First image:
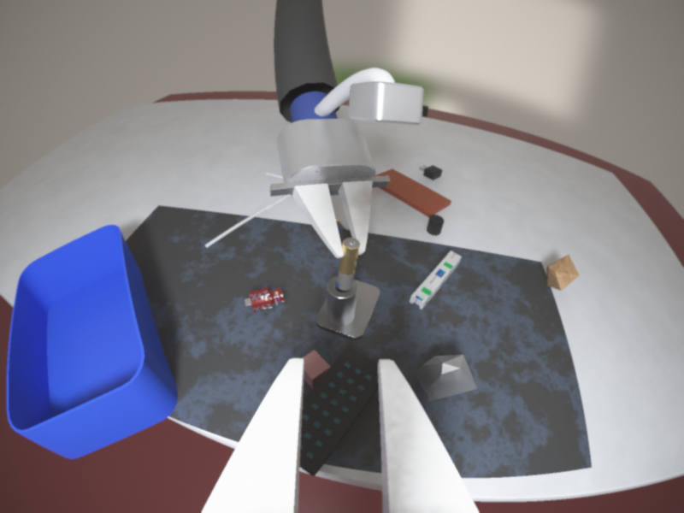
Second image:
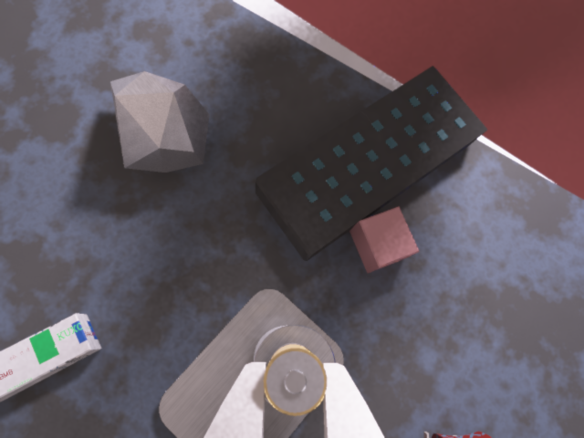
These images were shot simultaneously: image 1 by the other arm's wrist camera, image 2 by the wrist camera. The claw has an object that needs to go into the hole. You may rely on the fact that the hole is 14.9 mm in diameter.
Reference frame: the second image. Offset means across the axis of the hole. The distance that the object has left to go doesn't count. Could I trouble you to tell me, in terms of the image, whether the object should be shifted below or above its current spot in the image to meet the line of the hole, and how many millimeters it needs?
Below, 1.0 mm
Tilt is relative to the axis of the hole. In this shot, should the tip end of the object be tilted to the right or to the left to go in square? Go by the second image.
It should be tilted to the left.
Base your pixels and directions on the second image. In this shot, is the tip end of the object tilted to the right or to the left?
It's tilted to the right.
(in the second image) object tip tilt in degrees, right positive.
4.1
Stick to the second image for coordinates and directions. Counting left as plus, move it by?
-1.3 mm
